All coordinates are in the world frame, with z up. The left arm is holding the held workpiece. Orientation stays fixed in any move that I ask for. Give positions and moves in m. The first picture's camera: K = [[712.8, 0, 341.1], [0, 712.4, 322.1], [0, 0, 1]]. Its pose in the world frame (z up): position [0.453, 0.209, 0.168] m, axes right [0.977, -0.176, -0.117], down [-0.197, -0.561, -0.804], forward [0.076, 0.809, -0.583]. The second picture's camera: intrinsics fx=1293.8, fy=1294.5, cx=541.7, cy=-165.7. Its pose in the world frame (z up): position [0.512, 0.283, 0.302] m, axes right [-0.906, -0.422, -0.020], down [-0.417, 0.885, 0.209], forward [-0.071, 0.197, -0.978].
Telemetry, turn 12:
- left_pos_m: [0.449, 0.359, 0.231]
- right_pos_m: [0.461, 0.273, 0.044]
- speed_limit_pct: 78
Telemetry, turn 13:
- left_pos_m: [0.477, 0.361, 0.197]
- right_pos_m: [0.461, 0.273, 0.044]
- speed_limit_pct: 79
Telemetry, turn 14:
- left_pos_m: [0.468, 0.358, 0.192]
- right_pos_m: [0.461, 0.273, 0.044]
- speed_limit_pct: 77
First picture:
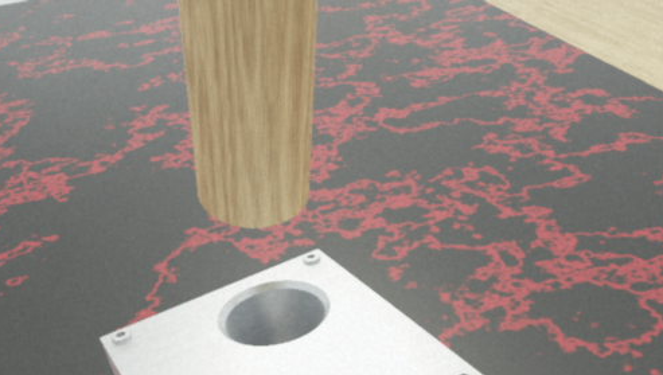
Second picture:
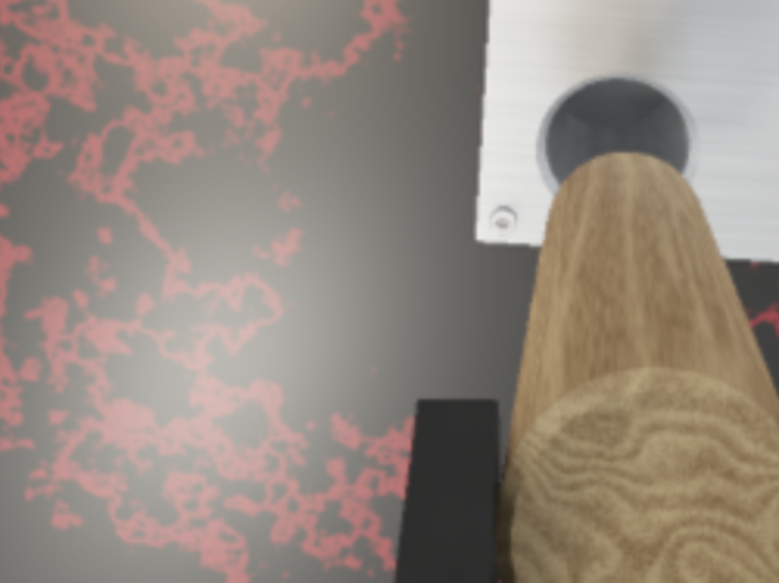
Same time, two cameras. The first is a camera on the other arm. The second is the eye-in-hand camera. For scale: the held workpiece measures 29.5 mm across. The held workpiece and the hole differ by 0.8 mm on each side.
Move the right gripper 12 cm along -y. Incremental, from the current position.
[0.000, -0.120, 0.000]

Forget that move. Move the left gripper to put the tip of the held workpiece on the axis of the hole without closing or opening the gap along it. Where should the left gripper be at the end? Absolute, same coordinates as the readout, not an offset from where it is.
[0.467, 0.361, 0.192]

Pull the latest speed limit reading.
77%
